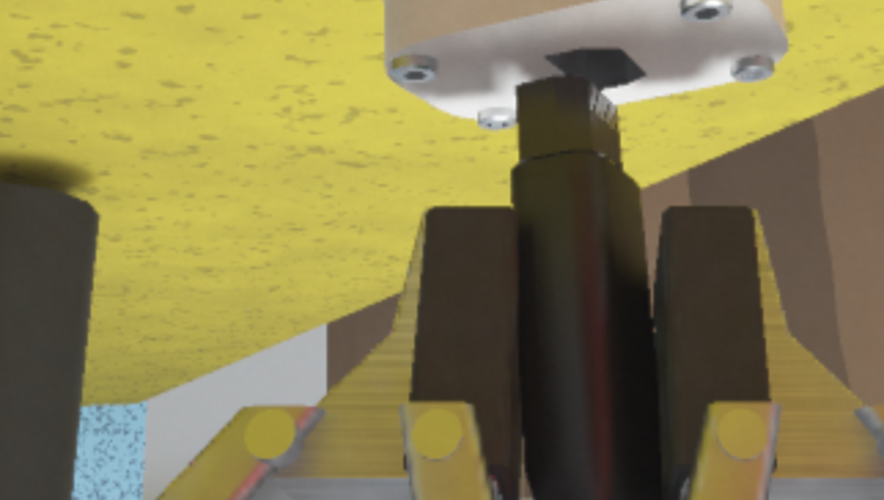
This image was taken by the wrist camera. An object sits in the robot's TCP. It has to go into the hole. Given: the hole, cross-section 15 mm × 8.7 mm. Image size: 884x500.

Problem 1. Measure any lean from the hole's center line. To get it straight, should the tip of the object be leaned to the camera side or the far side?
Lean it 4° to the camera side.
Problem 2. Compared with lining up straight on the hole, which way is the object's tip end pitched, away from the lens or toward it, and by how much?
Away from the lens, 4°
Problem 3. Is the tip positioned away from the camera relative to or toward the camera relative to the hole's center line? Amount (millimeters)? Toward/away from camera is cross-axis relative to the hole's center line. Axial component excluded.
toward, 1.0 mm
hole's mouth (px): x=600, y=68
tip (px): x=571, y=97
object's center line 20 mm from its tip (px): x=583, y=263
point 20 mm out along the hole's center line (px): x=614, y=232
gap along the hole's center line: 3.7 mm
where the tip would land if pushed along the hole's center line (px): x=569, y=68
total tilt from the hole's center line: 4 degrees
